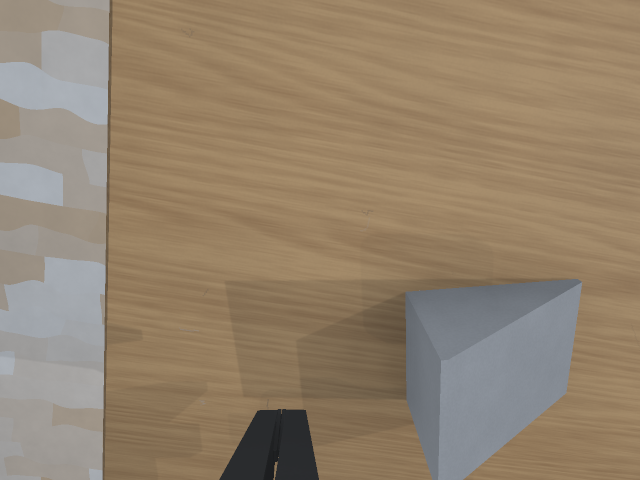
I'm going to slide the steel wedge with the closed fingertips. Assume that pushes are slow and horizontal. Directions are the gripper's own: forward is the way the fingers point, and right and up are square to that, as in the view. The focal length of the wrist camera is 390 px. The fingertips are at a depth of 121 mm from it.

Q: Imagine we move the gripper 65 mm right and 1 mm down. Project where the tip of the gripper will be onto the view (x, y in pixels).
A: (488, 416)

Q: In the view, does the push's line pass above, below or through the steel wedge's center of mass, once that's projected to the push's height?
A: Through it

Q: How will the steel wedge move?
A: It slides along with almost no turn.

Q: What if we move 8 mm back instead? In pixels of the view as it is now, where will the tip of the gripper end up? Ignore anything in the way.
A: (279, 435)

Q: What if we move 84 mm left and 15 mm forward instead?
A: (39, 385)

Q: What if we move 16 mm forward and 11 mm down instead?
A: (286, 405)

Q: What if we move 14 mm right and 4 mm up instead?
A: (328, 403)
